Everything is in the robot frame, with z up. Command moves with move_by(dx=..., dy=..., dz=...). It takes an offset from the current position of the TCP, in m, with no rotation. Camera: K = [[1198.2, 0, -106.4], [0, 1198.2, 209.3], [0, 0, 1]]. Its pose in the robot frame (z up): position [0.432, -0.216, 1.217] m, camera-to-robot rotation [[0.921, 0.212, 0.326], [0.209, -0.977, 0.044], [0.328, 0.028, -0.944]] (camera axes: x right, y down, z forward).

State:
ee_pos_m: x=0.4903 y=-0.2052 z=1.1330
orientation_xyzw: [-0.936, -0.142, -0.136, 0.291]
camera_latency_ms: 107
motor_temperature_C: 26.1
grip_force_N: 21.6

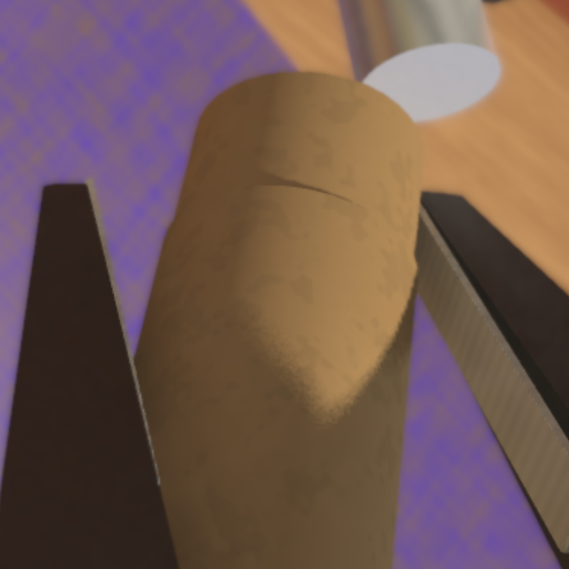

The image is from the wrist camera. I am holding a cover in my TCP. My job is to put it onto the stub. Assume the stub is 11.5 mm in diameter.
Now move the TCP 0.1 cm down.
move_by(dx=0.0000, dy=0.0000, dz=-0.0010)
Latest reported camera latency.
107 ms
